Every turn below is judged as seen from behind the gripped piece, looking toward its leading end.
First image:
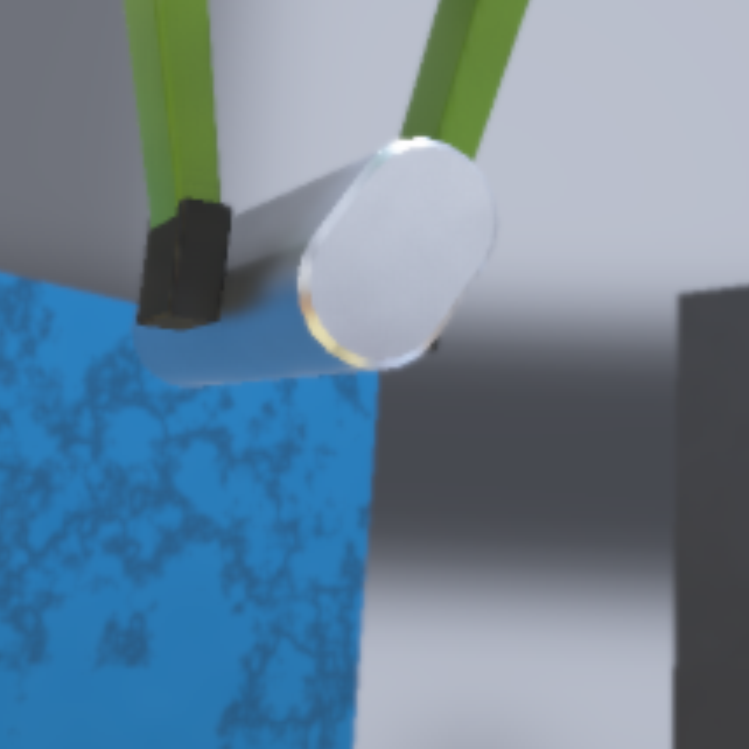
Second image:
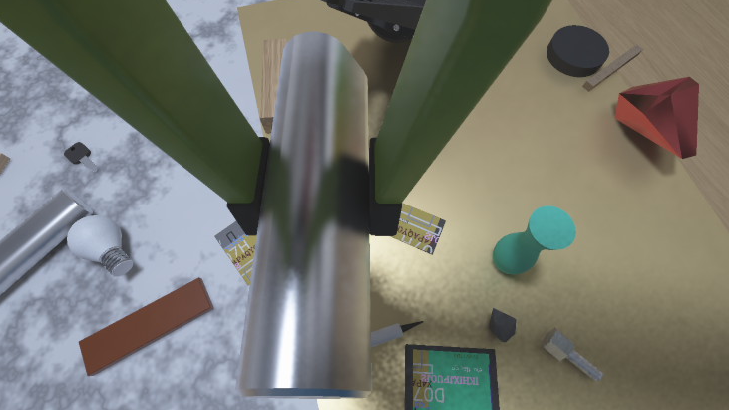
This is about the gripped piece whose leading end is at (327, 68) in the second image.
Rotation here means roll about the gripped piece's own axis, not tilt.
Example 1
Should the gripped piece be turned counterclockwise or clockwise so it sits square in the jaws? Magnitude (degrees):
31 degrees clockwise

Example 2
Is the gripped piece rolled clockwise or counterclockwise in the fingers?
counterclockwise

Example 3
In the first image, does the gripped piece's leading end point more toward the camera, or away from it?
toward
